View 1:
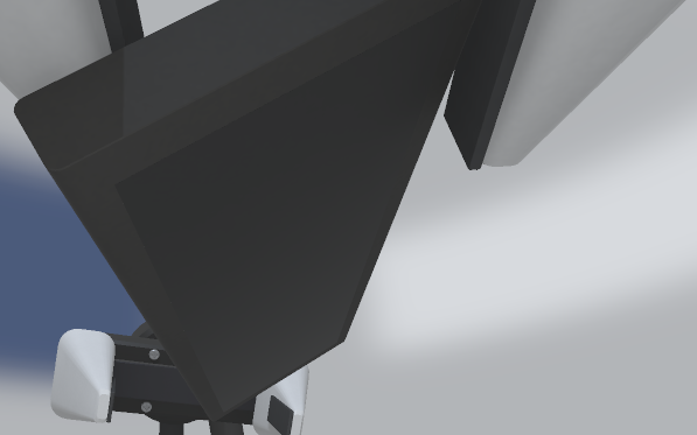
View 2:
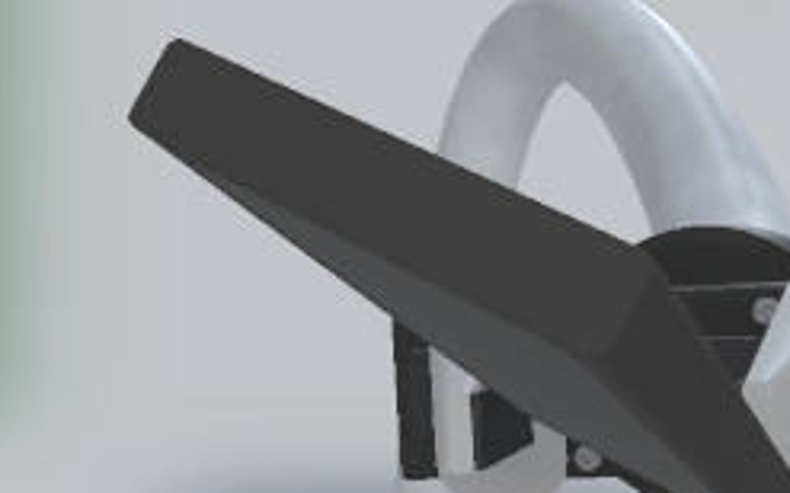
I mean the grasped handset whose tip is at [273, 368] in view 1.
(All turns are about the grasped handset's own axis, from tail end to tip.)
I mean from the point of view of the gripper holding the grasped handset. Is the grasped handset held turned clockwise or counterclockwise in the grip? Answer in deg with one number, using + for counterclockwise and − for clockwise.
28
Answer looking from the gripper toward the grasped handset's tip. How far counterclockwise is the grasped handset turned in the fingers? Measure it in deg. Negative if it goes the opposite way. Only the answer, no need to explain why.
28
